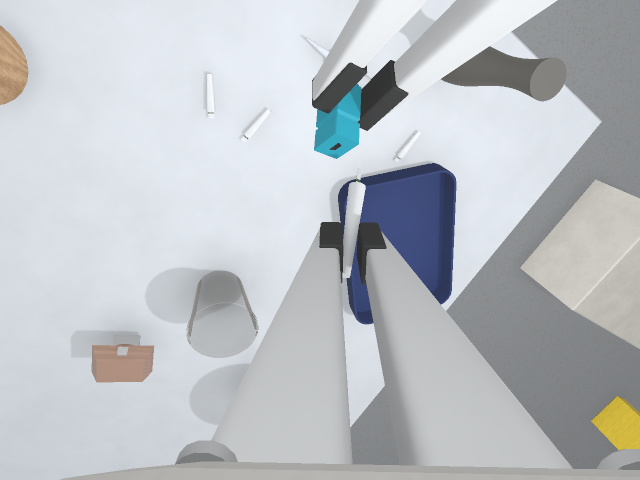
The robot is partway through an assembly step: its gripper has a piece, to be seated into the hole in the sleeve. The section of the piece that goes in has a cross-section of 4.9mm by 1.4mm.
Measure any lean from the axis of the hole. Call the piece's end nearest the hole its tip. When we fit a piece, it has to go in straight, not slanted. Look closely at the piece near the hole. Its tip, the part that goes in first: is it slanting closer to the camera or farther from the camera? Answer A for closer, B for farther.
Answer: B

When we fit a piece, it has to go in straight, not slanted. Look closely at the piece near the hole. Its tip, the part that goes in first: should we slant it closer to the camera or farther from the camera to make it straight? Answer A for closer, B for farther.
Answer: A

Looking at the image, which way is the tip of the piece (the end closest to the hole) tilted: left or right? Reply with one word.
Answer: right

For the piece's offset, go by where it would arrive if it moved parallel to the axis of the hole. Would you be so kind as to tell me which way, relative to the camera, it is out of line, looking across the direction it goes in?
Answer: Away from the camera

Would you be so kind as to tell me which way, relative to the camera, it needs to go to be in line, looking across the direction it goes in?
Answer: Toward the camera

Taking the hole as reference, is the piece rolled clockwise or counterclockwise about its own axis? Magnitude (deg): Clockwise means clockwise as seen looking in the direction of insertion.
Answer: Hard to tell from this view: probably between 25.0° counterclockwise and 56.0° counterclockwise. A closer look or another angle would help.
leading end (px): (359, 171)
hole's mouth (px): (336, 147)
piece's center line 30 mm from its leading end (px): (347, 253)
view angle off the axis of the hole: 59.8°
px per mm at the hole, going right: 3.0
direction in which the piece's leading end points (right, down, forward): [0.15, -0.92, 0.36]
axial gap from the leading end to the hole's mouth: 6 mm
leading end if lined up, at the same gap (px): (334, 163)
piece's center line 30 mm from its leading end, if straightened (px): (355, 255)
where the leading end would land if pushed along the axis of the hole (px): (359, 155)
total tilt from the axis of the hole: 6.0°
